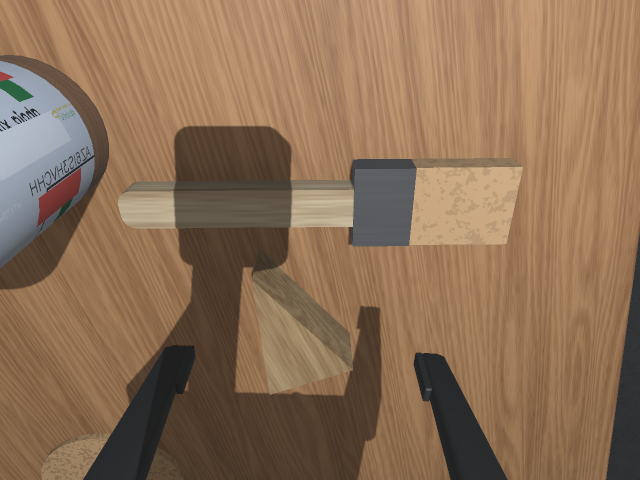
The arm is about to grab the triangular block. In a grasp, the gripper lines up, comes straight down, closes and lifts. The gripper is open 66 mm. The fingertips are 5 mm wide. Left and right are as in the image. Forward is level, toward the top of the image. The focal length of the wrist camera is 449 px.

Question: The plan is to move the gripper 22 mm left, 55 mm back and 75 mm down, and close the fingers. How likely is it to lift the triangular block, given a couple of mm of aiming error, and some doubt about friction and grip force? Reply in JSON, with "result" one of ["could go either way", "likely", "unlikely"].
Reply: {"result": "could go either way"}

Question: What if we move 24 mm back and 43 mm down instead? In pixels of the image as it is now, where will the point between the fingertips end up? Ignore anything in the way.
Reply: (309, 326)

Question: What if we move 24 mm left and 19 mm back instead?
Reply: (232, 399)

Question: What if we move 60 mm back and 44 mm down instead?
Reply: (310, 385)

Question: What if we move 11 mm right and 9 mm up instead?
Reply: (344, 377)

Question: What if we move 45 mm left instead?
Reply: (155, 354)

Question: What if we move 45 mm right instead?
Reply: (453, 354)

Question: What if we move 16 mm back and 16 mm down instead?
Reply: (306, 355)
